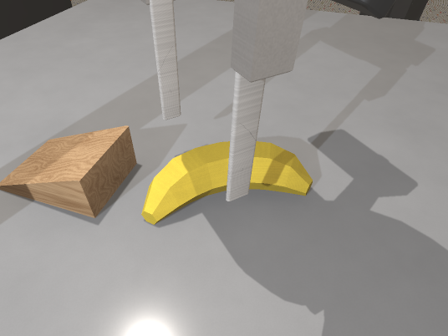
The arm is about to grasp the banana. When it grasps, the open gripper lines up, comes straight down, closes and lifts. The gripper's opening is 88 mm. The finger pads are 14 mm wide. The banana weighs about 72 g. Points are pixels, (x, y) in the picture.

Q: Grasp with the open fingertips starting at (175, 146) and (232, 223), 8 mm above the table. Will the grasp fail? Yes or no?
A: No
